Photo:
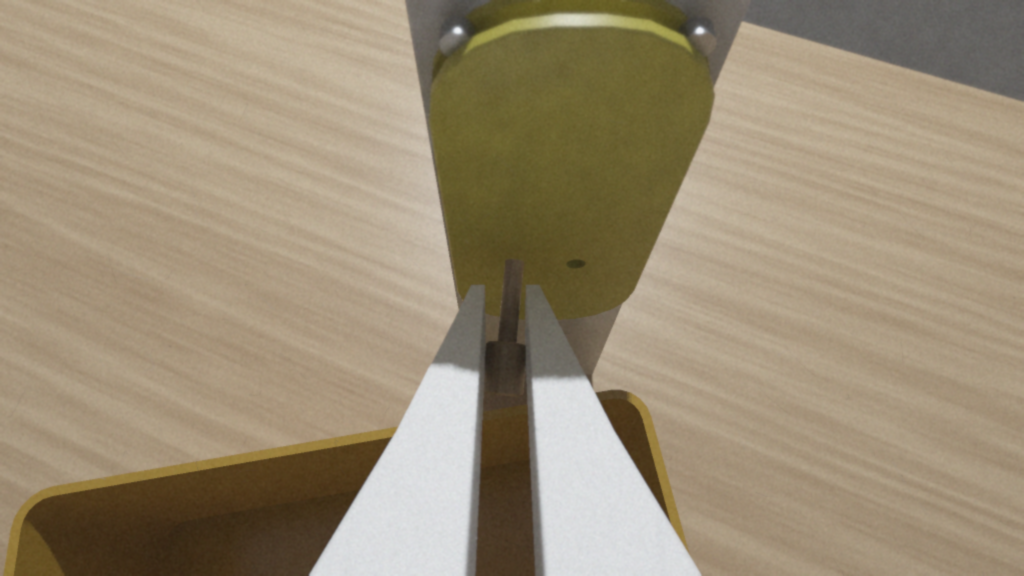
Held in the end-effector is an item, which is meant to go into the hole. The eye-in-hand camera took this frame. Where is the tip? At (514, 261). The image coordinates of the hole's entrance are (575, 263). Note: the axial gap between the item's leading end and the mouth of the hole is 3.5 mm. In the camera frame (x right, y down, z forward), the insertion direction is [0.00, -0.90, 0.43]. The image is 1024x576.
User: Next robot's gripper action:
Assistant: Tilt the item's rear end 7° right and 15° toward the camera, pivoting on its tip. Shift the item 13.8 mm right and 9.2 mm away from the camera. Then slide it straight in.
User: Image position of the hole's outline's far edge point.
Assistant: (575, 268)
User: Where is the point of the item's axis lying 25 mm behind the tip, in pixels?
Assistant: (503, 376)
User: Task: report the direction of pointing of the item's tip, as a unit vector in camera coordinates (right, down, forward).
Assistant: [0.10, -0.98, 0.18]
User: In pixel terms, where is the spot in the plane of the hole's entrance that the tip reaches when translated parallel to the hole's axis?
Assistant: (514, 247)
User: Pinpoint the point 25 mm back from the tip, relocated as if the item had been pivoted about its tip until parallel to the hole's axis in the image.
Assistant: (515, 371)
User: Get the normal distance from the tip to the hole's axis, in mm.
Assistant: 16.5 mm
